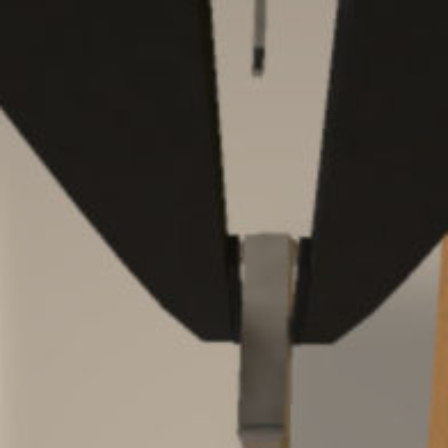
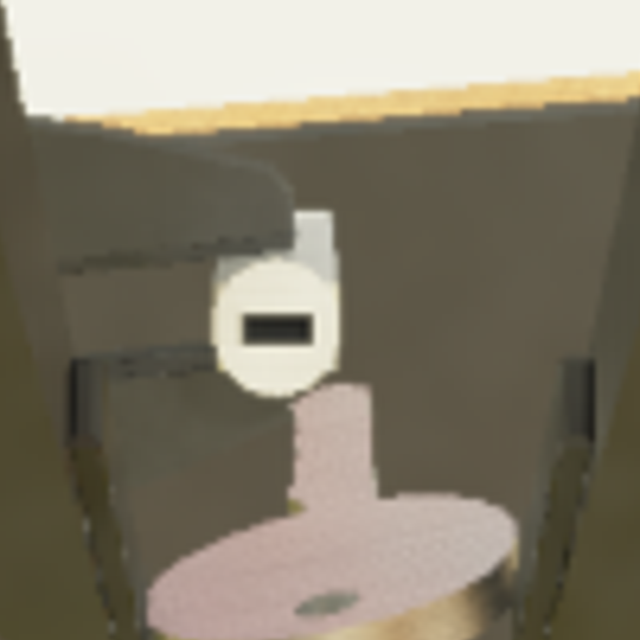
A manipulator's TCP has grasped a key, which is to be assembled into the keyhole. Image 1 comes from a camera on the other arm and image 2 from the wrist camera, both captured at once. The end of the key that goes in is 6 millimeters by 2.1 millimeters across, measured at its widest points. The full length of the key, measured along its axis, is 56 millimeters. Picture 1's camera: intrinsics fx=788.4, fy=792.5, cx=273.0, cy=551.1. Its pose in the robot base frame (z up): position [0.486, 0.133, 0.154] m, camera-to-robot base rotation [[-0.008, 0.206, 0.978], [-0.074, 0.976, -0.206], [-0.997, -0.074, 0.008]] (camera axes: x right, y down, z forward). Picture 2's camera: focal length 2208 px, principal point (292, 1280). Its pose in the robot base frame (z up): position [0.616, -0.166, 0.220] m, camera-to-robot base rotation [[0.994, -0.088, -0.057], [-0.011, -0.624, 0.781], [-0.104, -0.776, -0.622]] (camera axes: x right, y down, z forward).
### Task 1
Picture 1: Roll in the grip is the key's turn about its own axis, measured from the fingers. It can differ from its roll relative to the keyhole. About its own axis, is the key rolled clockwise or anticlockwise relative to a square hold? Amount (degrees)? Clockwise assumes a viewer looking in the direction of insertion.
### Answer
11° anticlockwise
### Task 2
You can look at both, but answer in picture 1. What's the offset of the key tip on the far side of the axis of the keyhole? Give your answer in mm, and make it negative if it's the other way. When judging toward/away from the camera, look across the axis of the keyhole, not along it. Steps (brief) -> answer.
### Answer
Picture 1: leading end at (257, 73), keyhole at (270, 253)
Picture 2: leading end at (332, 399), keyhole at (276, 328)
Let g be the gap along the axis, d the offset away from picture 1's camera, and s the offset to the right in picture 1
s ≈ -3.4 mm
In picture 1 it looks 32.2 mm out along the axis: 0.84 g - 0.54 d - 0.01 s = 32.2
In picture 2 it looks 4.4 mm across the axis (right is positive): 0.99 d + 0.14 s = 4.4
Solving: g = 41.5 mm, d = 4.9 mm
Answer: +4.9
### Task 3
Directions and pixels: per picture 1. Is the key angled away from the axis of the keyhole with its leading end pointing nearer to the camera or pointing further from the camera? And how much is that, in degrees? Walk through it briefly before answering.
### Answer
Leading end at (257, 73)
10 mm back along its center line: (259, 28)
If it were straight, that would be at (259, 29)
The difference has a component of 0.9 px nearer to the camera
At about 4.39 px/mm, that's 0.9 / 4.39 = 0.2 mm
Its rear end leans asin(0.2 / 10) = 1° that way, so its leading end points further from the camera
Answer: 1° further
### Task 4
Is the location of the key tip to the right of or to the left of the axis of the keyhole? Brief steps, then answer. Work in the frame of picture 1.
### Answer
Leading end at (257, 73), keyhole at (270, 253)
Gap along the axis ≈ 41.3 mm
Pushed straight in, it lands at (250, 268)
Its miss has a component of 19.1 px to the left
Scale that way ≈ 5.6 px/mm
Offset = 19.1 / 5.6 = 3.4 mm
Answer: Left
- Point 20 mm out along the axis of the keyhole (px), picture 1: (273, 153)
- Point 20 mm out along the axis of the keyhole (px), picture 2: (276, 383)
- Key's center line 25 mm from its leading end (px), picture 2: (332, 495)
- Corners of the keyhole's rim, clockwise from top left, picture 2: (240, 313), (312, 312), (312, 344), (241, 344)
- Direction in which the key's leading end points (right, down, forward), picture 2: [0.02, -0.59, 0.81]
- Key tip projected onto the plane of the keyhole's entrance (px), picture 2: (323, 282)
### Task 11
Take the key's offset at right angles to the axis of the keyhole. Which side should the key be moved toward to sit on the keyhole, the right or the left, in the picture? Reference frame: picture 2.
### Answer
left
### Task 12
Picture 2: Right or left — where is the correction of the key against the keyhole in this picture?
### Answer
Left
